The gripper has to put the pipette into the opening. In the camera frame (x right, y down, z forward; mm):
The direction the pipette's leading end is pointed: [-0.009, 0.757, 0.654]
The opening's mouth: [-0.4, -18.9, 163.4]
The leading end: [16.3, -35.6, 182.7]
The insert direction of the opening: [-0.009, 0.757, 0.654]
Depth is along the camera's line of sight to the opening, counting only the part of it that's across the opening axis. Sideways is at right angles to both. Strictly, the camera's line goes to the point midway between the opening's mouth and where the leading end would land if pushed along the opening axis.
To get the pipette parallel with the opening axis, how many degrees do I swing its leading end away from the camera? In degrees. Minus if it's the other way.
0
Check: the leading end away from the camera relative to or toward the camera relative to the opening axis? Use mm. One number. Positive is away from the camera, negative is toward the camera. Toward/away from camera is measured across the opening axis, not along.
+27
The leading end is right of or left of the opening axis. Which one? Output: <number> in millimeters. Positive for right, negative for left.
+15
